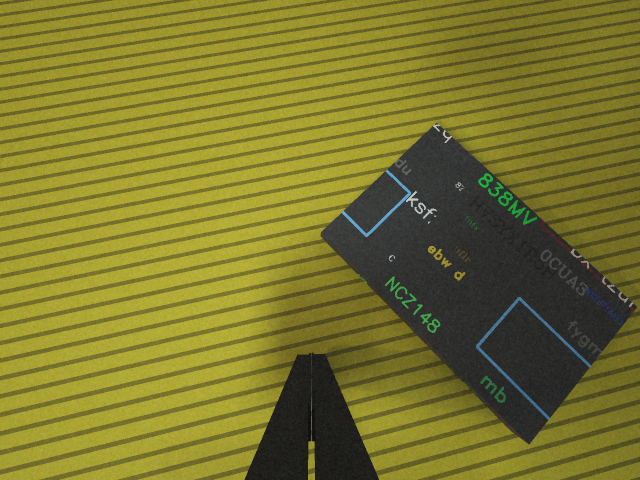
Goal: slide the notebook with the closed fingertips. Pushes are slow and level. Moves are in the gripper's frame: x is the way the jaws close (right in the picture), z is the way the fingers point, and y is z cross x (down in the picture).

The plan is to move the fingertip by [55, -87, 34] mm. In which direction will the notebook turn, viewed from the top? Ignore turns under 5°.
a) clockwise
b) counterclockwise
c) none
a

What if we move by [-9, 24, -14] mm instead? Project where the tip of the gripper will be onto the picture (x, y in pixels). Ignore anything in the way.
[290, 433]

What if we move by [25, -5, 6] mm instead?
[361, 349]
